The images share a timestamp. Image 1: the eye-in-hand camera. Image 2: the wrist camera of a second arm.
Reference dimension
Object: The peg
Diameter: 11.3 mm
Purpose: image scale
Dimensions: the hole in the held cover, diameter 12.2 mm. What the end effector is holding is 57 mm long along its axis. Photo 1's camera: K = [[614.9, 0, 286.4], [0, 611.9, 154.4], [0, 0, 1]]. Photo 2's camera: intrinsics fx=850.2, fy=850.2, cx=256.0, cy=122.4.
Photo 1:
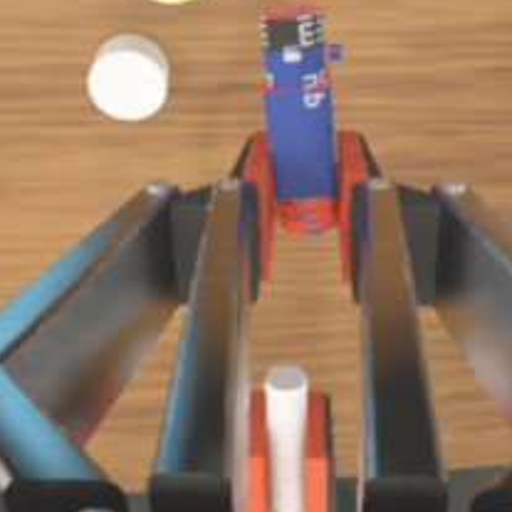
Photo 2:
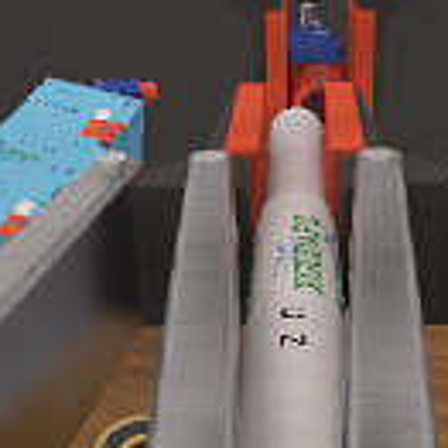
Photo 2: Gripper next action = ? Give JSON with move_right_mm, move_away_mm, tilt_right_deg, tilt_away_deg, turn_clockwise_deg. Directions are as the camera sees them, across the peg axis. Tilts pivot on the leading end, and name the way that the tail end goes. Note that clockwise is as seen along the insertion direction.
{"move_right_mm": -6.4, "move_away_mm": -9.6, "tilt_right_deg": 4, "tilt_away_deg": 6, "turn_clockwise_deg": 0}
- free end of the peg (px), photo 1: (286, 378)
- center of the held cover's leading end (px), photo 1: (309, 220)
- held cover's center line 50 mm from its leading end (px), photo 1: (293, 39)
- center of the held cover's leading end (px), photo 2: (322, 109)
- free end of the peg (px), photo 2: (296, 132)
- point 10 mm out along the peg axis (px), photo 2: (297, 117)
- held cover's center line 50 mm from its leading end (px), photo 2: (307, 45)
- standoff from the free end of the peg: 44.5 mm
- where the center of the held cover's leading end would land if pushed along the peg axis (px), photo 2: (327, 172)
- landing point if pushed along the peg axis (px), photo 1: (310, 356)
